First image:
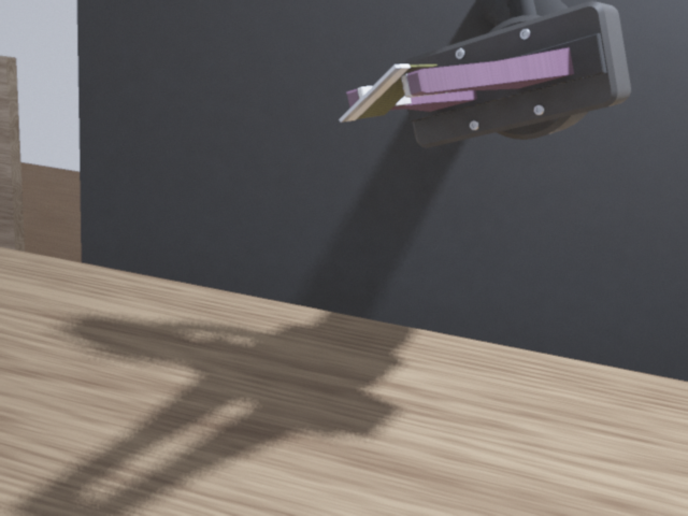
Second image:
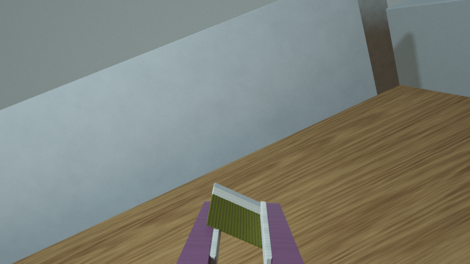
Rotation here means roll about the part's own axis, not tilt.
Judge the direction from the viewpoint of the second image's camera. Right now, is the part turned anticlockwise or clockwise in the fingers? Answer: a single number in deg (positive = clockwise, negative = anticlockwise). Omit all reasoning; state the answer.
25
